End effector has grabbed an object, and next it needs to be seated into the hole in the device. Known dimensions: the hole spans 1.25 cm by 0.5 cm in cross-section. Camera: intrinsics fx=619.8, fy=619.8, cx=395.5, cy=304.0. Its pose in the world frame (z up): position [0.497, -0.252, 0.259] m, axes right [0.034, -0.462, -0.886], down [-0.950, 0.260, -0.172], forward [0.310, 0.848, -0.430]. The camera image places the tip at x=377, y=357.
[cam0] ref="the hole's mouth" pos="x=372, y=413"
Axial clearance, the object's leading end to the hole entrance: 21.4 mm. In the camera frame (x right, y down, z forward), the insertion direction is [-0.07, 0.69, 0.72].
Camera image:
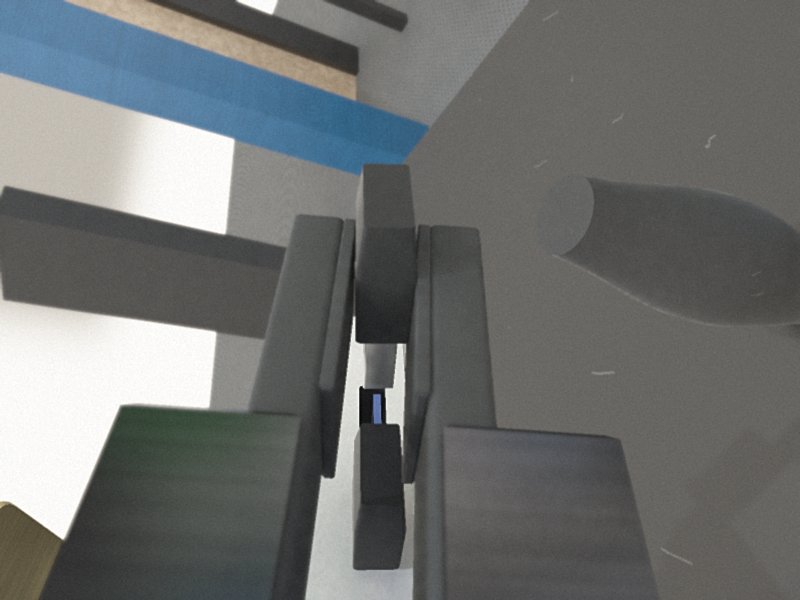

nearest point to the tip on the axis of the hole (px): x=378, y=337
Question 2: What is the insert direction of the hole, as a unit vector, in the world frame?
[-0.44, 0.82, -0.37]
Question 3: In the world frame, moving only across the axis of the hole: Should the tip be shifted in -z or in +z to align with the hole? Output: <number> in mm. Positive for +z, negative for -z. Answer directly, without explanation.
-1
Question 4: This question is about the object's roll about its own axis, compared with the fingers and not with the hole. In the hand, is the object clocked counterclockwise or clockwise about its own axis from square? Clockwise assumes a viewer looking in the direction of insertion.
counterclockwise
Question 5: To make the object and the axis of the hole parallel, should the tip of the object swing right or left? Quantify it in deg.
left, 0.4 degrees
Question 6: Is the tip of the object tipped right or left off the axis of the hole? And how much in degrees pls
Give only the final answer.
right, 0.4 degrees
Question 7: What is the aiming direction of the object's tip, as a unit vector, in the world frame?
[-0.44, 0.82, -0.37]
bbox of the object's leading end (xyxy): [362, 328, 393, 389]
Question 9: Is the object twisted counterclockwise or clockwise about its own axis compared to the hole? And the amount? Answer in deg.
0.0 degrees
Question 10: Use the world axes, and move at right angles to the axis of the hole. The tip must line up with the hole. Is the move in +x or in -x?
+x
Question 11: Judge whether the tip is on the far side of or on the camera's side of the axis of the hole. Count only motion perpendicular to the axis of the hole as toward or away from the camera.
camera's side
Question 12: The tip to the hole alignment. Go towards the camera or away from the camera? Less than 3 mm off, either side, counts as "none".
away
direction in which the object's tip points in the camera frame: [-0.06, 0.69, 0.72]
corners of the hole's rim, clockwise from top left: x=359, y=385, x=385, y=385, x=387, y=443, x=359, y=443
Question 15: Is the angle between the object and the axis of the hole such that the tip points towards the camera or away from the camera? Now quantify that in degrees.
0.0 degrees
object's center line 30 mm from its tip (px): x=387, y=199
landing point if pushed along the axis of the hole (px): x=371, y=433
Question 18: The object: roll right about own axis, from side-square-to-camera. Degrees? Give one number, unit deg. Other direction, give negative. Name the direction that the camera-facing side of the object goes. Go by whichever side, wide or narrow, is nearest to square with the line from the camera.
4.2
